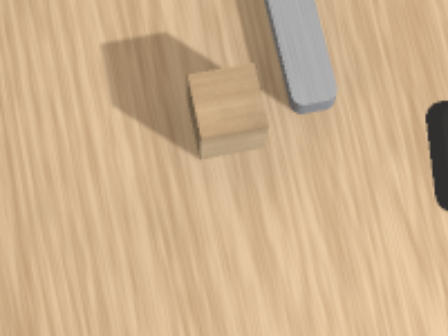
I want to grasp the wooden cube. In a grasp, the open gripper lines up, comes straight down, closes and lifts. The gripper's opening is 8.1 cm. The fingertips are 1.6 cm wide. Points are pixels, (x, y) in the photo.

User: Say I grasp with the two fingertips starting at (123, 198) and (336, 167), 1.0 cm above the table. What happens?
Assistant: The fingers miss it, and close on air.
